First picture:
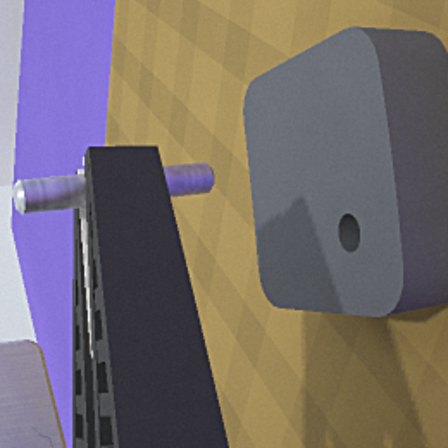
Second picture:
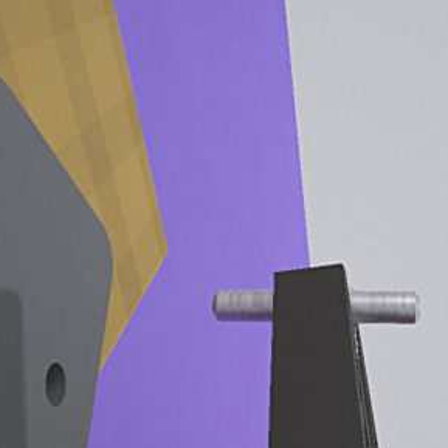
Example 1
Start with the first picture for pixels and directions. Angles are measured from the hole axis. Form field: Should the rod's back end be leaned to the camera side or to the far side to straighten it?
The back end should be leaned 4° to the far side.
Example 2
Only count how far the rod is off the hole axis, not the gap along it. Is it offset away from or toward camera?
Away
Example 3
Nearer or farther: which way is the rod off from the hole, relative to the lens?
Farther
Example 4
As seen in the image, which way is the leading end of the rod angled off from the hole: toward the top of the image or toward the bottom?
top
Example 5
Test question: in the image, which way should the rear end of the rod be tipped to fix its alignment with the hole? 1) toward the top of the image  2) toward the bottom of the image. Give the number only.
1
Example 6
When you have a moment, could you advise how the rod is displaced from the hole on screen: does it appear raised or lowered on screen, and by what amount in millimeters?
Raised, 11 mm
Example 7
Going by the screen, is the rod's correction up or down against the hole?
The correction is down on the screen.
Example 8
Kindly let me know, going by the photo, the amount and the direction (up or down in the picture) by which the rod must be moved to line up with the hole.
Down, 11 mm
